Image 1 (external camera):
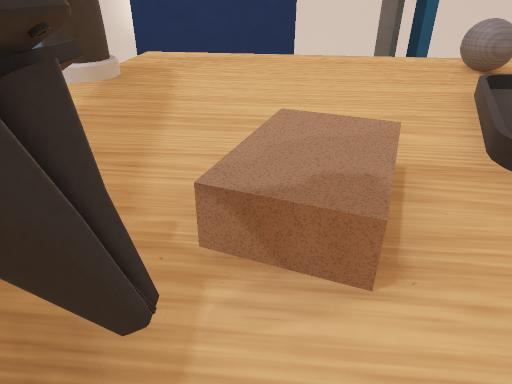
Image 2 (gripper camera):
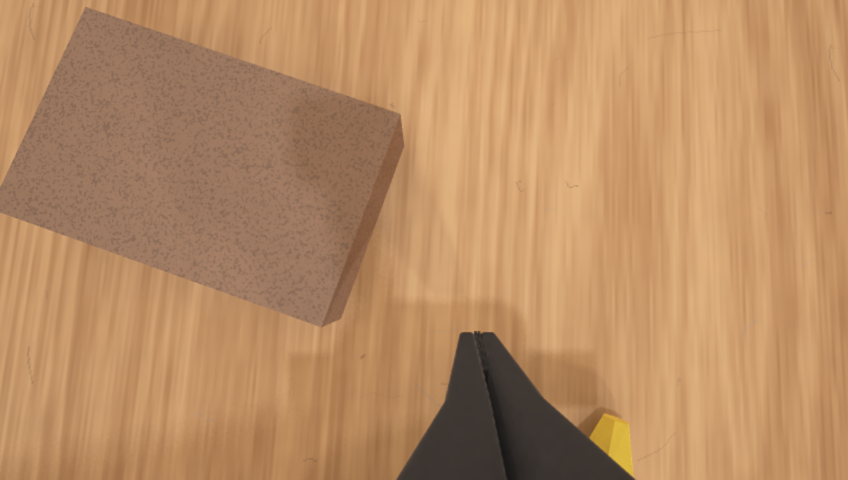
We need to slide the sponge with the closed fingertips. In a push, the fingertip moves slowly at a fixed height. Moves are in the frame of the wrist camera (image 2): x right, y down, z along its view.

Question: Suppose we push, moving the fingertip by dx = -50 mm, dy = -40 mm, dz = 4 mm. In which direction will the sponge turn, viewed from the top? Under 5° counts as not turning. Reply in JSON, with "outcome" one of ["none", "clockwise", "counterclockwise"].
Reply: {"outcome": "none"}

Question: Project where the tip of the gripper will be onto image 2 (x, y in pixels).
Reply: [334, 226]
